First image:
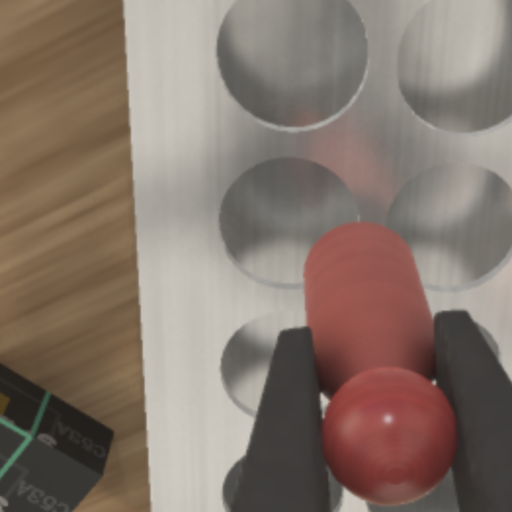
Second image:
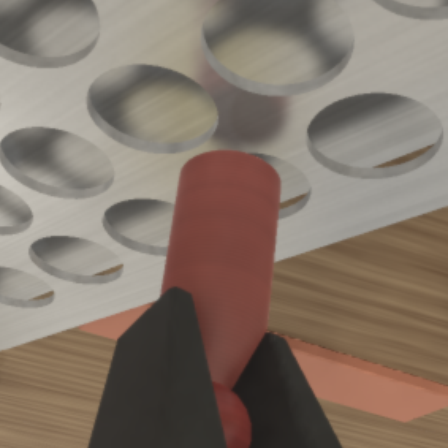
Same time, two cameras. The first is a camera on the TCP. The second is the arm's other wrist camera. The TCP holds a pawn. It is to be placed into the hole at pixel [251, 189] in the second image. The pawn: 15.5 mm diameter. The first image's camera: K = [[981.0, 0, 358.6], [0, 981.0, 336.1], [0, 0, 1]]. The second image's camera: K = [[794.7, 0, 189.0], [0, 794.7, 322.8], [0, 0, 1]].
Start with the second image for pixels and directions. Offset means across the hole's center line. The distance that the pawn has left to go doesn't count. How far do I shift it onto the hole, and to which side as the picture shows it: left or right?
3.5 mm to the right

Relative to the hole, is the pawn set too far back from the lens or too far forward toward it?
Too far forward toward the lens, 10.1 mm.

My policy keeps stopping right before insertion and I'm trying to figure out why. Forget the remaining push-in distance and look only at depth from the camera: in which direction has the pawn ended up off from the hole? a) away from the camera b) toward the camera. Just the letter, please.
b

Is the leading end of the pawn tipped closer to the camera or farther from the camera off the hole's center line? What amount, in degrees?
0°
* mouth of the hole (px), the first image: [289, 225]
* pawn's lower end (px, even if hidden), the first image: [359, 273]
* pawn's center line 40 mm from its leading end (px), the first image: [389, 435]
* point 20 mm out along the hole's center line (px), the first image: [291, 286]
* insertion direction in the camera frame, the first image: [-0.07, -0.47, 0.88]
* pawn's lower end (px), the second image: [230, 179]
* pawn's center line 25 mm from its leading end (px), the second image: [211, 327]
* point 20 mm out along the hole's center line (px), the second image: [239, 295]
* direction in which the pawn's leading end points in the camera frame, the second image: [0.13, -0.90, 0.42]
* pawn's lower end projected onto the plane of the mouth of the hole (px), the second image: [234, 149]
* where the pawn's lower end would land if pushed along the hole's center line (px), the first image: [356, 256]

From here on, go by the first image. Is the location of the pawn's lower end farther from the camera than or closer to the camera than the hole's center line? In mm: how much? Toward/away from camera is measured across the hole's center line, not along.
farther, 5.8 mm

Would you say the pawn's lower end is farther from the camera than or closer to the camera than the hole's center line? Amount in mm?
farther, 5.8 mm
